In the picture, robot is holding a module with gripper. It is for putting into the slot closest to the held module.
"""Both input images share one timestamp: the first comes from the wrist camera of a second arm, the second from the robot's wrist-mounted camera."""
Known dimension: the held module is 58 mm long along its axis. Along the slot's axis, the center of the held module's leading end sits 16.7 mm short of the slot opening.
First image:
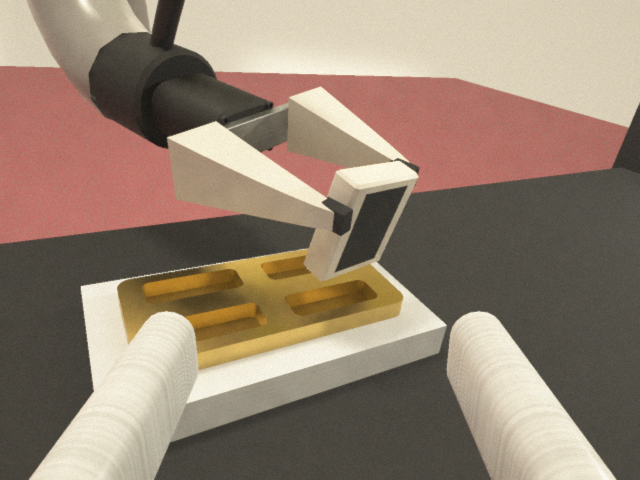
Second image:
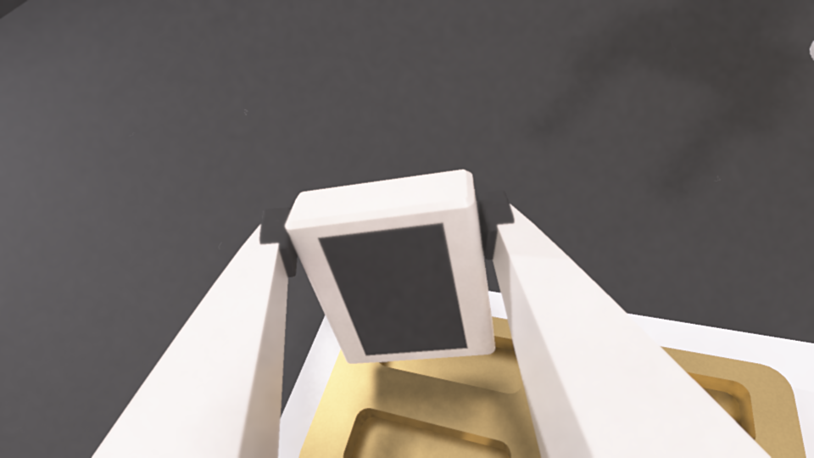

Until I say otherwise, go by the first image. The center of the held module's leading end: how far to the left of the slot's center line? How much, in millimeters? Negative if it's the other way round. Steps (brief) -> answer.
Bottom at (342,263), slot at (332,296)
Gap along the axis ≈ 16.7 mm
Pushed straight in, it lands at (338,288)
Its miss has a component of 5.2 px right
Scale that way ≈ 1.82 px/mm
Offset = 5.2 / 1.82 = 2.9 mm
Answer: -2.9
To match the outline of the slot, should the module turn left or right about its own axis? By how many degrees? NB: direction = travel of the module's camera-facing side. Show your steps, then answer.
Across its bottom, its midline runs from (334,256) to (350,270)
Matched to the slot, that would run from (337,255) to (347,271)
So it's rolled about 15° right
Answer: 15° left
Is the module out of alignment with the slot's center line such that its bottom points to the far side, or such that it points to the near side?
Far side
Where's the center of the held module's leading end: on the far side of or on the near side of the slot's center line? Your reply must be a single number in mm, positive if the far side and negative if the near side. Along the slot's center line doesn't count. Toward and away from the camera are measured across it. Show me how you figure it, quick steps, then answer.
The first image: bottom at (342,263), slot at (332,296)
The second image: bottom at (420,341), slot at (450,353)
Let g be the gap along the axis, d the offset away from the first image's camera, and s the offset to the right in the first image
s ≈ 2.9 mm
In the first image it looks 18.6 mm out along the axis: 0.82 g + 0.57 d = 18.6
In the second image it looks -8.8 mm across the axis (right is positive): -0.84 d - 0.54 s = -8.8
Solving: g = 16.7 mm, d = 8.6 mm
Answer: 8.6
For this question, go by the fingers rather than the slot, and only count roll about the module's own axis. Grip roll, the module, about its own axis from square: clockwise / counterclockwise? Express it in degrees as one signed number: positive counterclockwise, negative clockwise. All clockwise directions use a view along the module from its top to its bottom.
-9
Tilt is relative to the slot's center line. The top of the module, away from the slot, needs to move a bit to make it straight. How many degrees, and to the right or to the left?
11° to the left
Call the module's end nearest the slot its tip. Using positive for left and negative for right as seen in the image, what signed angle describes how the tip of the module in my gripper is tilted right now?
11°
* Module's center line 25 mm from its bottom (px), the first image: (357,226)
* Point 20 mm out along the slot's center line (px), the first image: (336,265)
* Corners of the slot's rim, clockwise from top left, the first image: (282,295), (361,278), (380,297), (297,317)
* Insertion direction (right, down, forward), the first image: [-0.11, 0.88, 0.47]
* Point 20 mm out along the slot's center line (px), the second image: (444,325)
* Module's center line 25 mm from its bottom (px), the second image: (404,287)
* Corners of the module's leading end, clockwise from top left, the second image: (356,331), (488,320), (490,353), (351,363)
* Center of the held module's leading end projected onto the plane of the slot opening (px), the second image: (426,363)
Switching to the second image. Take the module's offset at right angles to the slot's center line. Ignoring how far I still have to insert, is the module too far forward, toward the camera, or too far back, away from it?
It's too far forward.
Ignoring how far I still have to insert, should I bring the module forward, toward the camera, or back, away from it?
I should bring it back.
